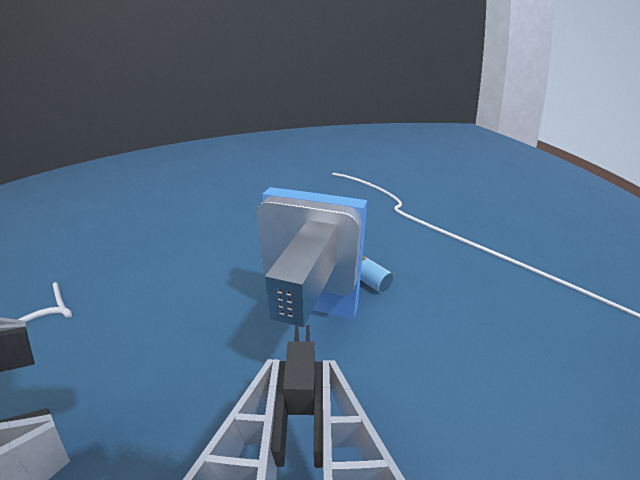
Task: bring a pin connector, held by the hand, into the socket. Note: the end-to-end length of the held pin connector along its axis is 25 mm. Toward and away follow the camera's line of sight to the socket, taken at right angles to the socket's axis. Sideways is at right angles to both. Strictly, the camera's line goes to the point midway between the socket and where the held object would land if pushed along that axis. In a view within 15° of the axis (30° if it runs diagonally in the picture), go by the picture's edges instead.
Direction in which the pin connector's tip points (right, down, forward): [0.00, -0.52, 0.85]
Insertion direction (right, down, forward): [0.31, -0.49, 0.82]
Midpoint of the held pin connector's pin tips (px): [302, 336]
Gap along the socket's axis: 13 mm
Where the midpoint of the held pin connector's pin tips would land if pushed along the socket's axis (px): [315, 312]
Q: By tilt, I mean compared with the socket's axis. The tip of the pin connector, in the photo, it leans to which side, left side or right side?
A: left
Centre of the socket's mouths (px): [284, 302]
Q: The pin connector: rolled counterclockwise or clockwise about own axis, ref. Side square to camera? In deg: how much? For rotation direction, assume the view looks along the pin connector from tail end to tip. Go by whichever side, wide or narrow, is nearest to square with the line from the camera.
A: 4° counterclockwise
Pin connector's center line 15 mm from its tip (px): [301, 373]
